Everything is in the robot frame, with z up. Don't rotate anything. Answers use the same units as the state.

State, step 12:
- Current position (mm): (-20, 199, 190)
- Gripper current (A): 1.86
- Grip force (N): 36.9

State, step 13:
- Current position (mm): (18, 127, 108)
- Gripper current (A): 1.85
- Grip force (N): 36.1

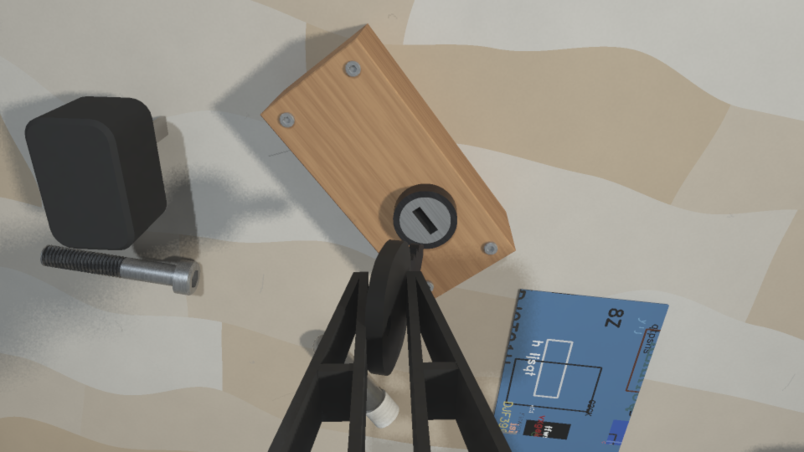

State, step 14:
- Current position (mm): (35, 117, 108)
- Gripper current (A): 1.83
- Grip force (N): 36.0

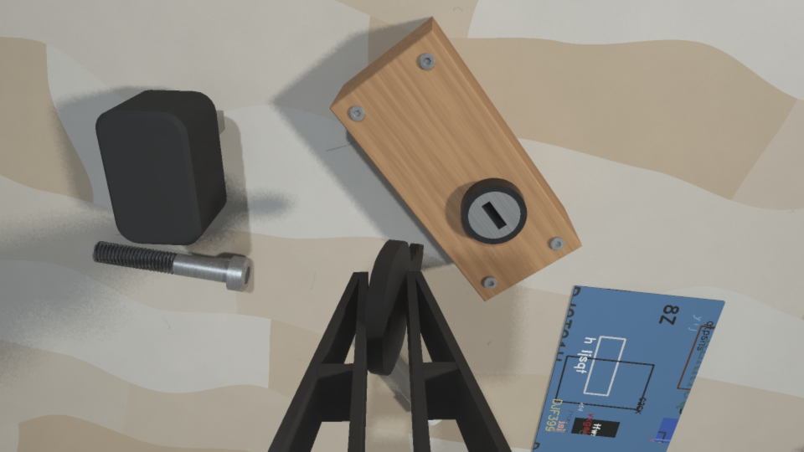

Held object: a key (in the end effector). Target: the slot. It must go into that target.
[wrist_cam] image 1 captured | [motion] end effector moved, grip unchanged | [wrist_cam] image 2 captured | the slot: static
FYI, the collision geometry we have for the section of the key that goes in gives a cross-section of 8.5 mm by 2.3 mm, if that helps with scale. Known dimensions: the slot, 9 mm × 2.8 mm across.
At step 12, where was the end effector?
(-20, 199, 190)
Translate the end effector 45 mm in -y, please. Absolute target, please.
(35, 72, 108)
